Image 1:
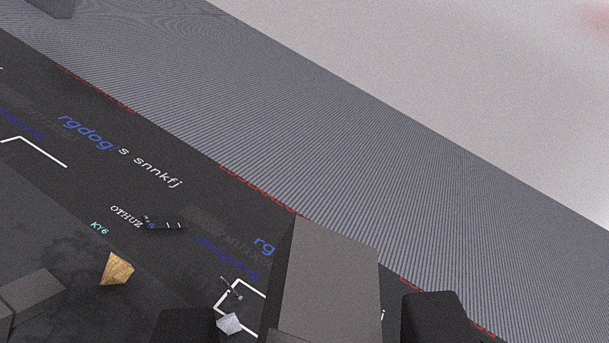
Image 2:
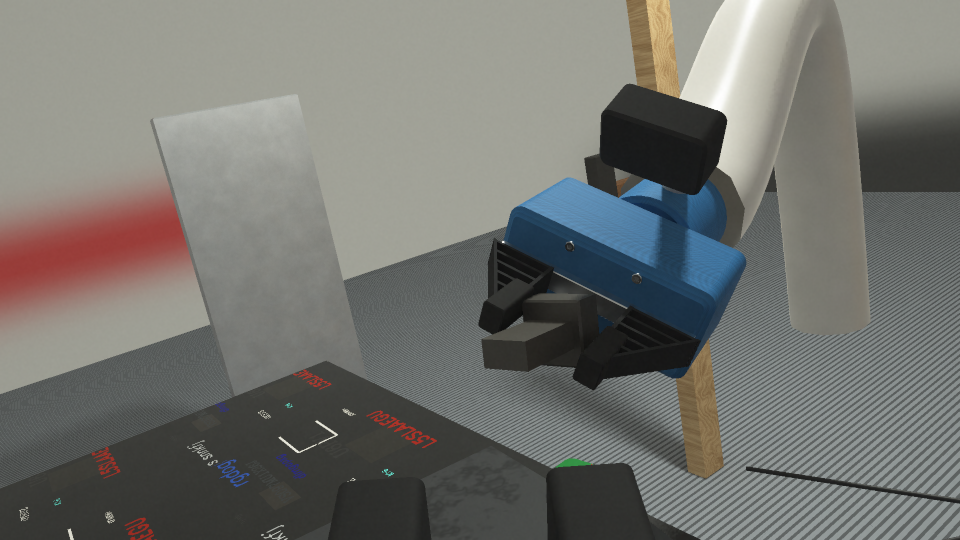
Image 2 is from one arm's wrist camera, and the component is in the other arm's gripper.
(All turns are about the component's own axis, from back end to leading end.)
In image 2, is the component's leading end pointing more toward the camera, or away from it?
Toward
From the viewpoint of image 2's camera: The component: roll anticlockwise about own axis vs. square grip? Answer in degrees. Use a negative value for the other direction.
28
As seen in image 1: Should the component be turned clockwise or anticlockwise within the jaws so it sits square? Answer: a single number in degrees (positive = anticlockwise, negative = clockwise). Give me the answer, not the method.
28
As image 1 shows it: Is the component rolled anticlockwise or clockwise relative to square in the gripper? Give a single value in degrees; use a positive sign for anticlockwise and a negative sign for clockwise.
-28
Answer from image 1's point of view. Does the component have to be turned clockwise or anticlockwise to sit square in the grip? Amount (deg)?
Anticlockwise, 28°
